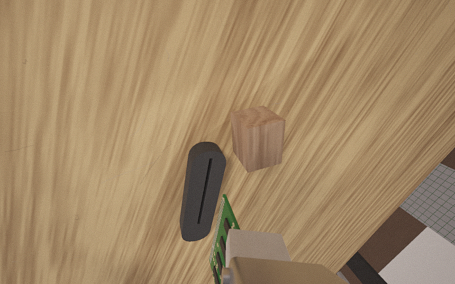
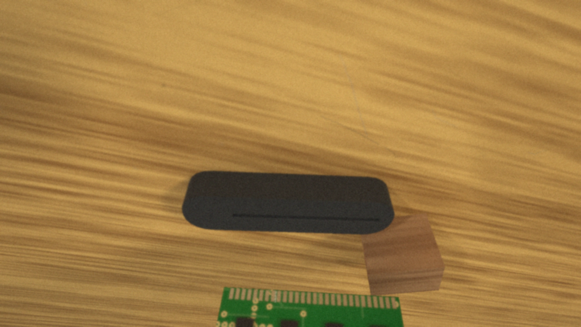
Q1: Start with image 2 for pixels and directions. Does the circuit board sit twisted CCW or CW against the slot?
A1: It sits twisted 3° CCW.

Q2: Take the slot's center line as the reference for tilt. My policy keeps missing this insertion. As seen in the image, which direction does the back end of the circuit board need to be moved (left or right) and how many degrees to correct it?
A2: Right, 3 degrees

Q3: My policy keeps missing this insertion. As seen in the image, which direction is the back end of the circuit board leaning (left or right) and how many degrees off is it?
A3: Left, 3 degrees

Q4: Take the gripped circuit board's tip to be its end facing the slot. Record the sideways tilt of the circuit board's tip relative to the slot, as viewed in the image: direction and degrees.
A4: Right, 3°
